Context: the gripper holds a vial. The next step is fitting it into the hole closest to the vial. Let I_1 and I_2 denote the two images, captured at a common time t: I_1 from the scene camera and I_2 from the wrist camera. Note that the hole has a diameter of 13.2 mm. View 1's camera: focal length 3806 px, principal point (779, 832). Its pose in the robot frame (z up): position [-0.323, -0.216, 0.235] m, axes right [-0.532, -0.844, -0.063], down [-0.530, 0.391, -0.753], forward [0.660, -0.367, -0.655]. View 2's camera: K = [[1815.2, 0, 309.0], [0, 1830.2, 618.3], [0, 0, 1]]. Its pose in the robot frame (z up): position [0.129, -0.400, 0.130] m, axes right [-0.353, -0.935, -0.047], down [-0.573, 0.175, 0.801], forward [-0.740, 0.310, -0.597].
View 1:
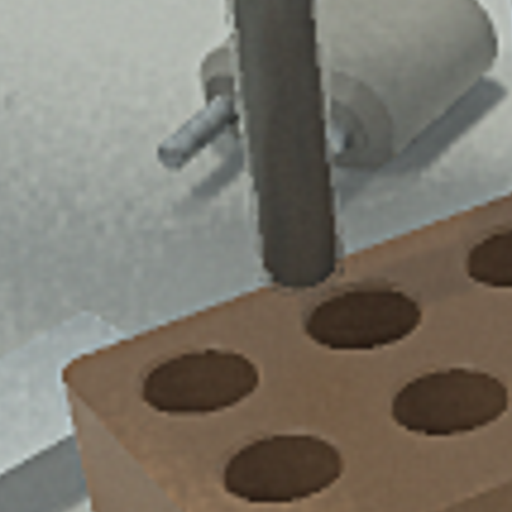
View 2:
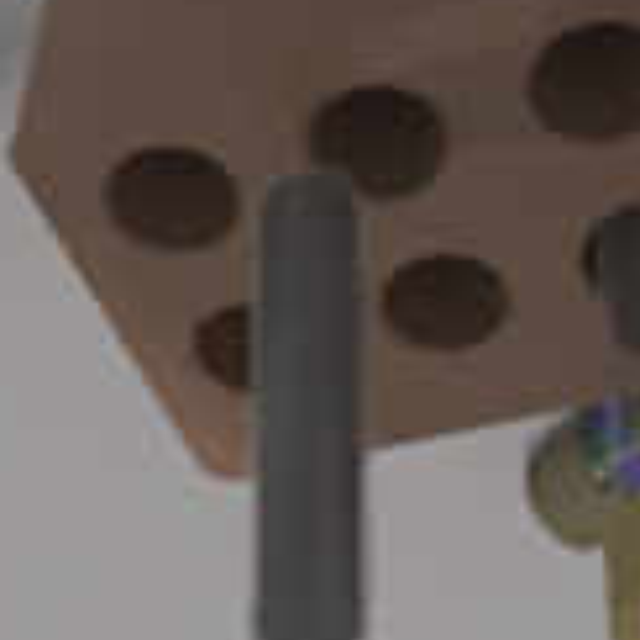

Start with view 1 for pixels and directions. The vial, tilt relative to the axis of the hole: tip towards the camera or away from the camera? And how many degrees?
7° away
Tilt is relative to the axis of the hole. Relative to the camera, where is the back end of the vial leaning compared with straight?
Toward the camera
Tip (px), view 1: (301, 272)
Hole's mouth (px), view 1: (363, 314)
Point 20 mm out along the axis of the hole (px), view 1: (339, 165)
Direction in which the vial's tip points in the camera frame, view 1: [-0.01, 0.68, 0.73]
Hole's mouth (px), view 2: (378, 149)
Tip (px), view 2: (309, 198)
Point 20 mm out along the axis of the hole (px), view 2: (372, 299)
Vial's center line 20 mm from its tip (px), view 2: (309, 375)
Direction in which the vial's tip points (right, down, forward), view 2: [0.00, -0.87, 0.50]
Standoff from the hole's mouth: 7.0 mm
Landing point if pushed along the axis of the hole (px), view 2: (313, 148)
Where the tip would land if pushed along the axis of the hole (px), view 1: (310, 323)
